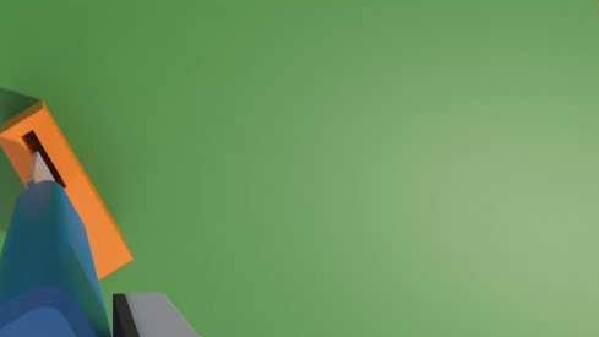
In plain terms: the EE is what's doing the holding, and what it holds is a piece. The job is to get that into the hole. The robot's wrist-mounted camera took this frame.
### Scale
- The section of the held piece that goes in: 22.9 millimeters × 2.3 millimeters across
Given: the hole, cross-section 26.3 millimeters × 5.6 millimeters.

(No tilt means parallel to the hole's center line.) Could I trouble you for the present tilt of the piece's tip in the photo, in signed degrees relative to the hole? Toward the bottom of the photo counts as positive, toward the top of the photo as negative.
+2°
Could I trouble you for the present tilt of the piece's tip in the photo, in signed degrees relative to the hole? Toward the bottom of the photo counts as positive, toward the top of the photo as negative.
+2°
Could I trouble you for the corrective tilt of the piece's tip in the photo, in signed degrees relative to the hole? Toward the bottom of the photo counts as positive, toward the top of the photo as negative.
-2°
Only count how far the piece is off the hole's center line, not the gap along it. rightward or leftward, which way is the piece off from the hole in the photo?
rightward
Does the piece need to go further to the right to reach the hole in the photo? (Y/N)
N
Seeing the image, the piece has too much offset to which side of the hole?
The right
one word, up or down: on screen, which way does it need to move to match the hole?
up
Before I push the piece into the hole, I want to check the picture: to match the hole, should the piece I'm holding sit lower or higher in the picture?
higher
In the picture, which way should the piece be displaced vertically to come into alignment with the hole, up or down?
Up
